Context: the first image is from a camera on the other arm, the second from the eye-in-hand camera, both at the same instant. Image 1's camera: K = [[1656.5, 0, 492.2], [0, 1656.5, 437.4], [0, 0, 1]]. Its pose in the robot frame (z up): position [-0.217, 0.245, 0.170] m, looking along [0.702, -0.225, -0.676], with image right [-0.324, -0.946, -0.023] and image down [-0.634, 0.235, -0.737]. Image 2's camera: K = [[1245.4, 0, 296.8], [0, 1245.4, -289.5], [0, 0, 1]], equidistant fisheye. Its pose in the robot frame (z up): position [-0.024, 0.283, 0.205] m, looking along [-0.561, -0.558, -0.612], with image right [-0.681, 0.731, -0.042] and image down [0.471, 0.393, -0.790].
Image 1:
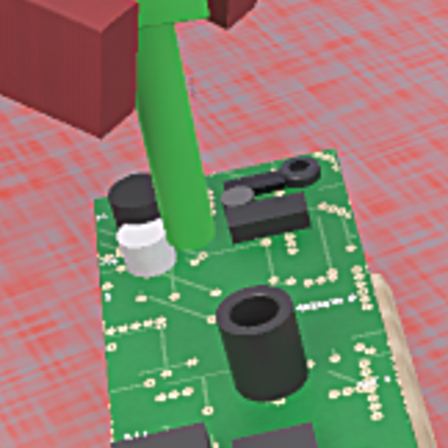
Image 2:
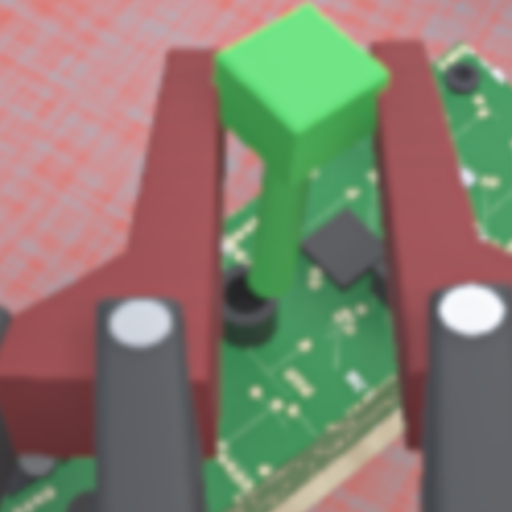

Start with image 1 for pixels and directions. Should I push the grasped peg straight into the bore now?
No. Swing the grasped peg's tail end 3° left and 9° away from the camera, pivoting on its tip. Move the grasped peg 0.004 m right. Then push it straight in.
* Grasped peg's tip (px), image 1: (190, 233)
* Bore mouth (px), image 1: (254, 309)
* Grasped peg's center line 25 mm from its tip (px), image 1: (149, 44)
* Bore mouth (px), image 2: (245, 293)
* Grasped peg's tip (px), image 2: (270, 278)
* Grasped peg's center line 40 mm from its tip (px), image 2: (302, 68)
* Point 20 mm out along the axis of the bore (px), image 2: (241, 230)
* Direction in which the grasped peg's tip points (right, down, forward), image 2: [-0.09, 0.83, 0.54]
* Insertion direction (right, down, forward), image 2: [-0.01, 0.75, 0.66]
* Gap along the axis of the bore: 0.012 m
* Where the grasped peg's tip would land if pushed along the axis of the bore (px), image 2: (271, 314)
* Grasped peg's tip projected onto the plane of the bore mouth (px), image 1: (215, 321)

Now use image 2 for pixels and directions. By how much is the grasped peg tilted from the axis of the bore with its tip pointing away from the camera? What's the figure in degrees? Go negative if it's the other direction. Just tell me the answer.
-8
